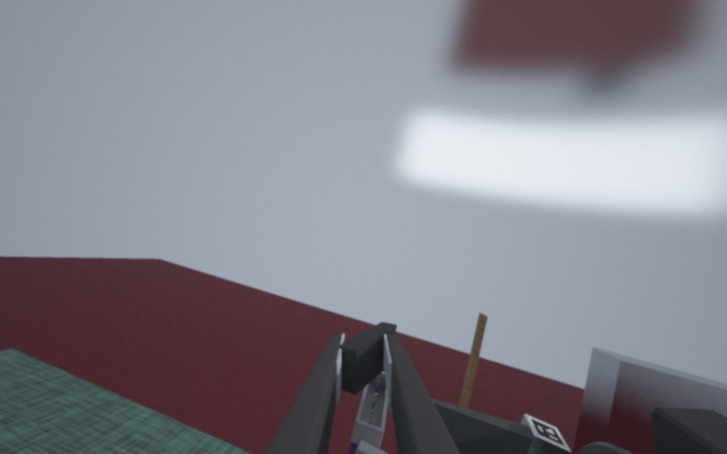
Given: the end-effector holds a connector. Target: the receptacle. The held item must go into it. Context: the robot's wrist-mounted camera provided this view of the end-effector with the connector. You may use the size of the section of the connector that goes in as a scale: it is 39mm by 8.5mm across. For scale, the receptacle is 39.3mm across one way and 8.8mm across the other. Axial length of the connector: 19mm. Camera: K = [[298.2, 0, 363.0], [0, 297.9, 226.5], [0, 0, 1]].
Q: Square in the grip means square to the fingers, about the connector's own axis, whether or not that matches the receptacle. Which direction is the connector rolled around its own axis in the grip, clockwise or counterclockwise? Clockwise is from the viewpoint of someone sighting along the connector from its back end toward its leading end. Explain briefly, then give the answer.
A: Across its leading end, its midline runs from (362, 371) to (378, 376)
Square in the fingers, that would run from (361, 373) to (379, 373)
So it's rolled about 30° clockwise
So: Clockwise
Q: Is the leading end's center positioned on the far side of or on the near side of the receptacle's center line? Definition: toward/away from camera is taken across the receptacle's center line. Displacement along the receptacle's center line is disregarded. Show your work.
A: Leading end at (370, 373), receptacle at (375, 394)
Gap along the axis ≈ 6.7 mm
Pushed straight in, it lands at (367, 386)
Its miss has a component of 4.5 px to the far side
Scale that way ≈ 1.27 px/mm
Offset = 4.5 / 1.27 = 3.5 mm
So: Far side
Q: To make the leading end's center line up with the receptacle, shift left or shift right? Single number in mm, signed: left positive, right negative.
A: -4.9
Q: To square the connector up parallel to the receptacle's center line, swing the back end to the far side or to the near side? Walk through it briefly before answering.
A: Leading end at (370, 373)
10 mm back along its center line: (370, 352)
If it were straight, that would be at (375, 354)
The difference has a component of 0.6 px to the far side
At about 1.01 px/mm, that's 0.6 / 1.01 = 0.6 mm
Its back end leans asin(0.6 / 10) = 3° that way, so its leading end points to the near side
So: Near side
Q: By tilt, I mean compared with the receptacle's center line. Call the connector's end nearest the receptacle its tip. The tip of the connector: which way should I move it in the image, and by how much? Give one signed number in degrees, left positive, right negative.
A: 14°
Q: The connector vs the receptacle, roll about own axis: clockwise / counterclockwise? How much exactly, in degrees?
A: 22° clockwise
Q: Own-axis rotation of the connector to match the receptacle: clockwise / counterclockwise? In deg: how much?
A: 22° counterclockwise
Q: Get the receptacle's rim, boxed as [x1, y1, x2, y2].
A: [359, 369, 388, 427]
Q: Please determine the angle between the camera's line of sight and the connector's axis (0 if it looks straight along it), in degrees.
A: 65
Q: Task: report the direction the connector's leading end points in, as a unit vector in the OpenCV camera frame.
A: [-0.01, 1.00, -0.02]
